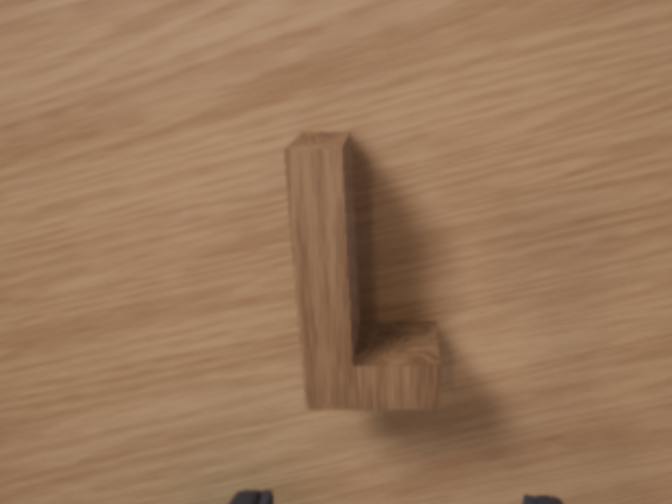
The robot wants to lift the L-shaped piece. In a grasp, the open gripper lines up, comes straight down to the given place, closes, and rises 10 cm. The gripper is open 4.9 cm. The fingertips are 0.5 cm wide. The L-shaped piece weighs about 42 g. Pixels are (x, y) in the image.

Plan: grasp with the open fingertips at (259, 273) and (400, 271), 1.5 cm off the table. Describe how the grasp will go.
It's held firmly, and lifts cleanly.
